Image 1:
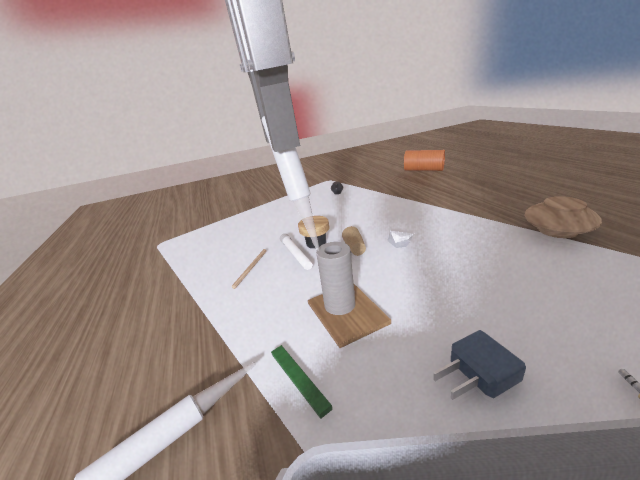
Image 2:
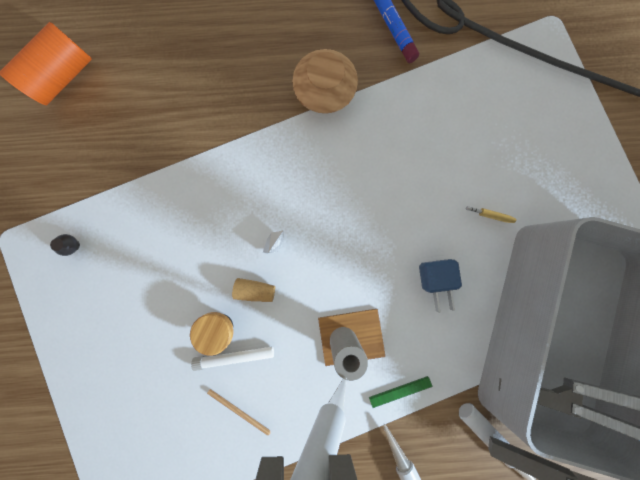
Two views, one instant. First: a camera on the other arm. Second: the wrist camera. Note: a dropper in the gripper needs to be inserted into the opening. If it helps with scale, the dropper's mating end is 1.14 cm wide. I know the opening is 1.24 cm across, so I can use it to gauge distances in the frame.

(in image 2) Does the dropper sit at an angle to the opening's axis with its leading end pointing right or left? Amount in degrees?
Right, 19°

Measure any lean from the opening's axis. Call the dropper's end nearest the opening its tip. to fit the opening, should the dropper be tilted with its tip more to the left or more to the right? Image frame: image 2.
left

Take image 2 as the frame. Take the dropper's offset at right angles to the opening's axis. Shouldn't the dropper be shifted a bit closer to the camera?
Yes

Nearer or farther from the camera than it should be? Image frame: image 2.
farther

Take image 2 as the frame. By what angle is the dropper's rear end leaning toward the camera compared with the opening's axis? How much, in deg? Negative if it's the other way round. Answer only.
-1

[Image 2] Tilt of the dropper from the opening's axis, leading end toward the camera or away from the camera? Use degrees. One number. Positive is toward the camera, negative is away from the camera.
1

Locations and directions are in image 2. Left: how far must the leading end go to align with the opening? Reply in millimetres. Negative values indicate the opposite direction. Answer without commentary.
-6.9

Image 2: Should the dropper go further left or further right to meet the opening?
right
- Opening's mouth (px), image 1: (333, 249)
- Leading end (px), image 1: (318, 249)
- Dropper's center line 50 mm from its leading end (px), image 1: (295, 181)
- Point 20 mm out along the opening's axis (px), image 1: (329, 224)
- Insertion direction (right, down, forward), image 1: [0.13, 0.87, 0.47]
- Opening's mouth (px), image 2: (351, 363)
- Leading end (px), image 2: (345, 378)
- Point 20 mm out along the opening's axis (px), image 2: (355, 376)
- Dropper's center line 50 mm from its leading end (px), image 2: (327, 431)
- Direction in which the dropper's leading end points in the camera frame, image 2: [0.30, -0.06, 0.95]
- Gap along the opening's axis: 0.5 mm
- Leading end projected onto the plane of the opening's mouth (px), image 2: (345, 377)
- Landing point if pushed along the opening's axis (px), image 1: (318, 250)
